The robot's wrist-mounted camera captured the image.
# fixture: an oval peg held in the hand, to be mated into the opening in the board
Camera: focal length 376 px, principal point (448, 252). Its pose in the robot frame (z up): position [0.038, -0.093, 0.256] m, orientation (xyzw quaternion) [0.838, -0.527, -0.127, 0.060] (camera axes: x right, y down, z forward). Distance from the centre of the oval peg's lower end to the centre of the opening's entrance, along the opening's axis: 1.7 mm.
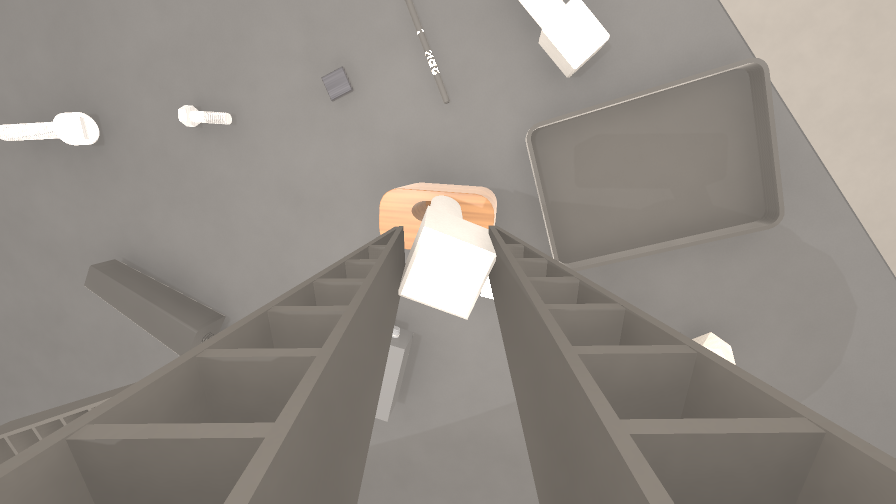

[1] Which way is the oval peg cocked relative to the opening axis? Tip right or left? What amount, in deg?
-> left, 9°
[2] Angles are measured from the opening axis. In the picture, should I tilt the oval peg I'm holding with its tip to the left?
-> No
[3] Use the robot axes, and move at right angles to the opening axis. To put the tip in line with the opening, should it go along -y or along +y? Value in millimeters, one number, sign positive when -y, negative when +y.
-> -8.1
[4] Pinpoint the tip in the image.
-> (446, 206)
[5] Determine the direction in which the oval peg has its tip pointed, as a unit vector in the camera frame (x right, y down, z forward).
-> [-0.01, -0.34, 0.94]
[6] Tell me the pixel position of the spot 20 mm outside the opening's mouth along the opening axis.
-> (419, 217)
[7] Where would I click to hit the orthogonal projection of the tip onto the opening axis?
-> (427, 212)
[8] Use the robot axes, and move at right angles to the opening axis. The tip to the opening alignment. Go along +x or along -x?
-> -x
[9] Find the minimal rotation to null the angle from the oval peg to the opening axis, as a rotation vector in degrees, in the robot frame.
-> [-11, 2, 0]
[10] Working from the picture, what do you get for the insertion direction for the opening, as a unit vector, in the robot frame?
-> [0.00, 0.00, -1.00]
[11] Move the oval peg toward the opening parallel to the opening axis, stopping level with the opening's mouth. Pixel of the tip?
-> (446, 206)
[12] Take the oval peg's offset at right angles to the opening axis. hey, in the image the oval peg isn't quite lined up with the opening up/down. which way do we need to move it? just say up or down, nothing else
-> down
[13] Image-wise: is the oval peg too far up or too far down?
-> Too far up
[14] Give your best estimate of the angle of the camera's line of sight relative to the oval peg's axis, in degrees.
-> 13°
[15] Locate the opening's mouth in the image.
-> (427, 211)
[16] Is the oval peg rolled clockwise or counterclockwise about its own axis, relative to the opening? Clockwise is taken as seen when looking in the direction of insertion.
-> clockwise
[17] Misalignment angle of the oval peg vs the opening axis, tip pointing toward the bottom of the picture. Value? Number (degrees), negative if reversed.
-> -6
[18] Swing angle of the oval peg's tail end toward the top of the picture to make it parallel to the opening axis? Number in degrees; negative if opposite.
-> 6
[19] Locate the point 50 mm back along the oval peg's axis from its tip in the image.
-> (446, 233)
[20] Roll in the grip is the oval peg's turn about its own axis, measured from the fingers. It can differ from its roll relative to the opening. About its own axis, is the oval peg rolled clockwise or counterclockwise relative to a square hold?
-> clockwise
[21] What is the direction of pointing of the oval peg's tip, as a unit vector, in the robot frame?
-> [0.03, 0.19, -0.98]
